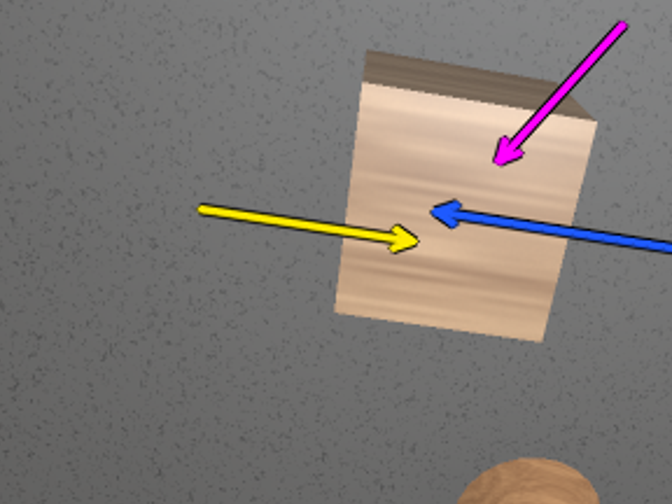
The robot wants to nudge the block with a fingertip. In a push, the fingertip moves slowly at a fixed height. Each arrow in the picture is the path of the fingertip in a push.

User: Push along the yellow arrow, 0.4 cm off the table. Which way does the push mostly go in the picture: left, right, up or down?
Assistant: right

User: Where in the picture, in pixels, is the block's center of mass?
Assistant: (451, 191)

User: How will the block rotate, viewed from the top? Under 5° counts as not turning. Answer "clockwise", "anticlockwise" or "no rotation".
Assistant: anticlockwise
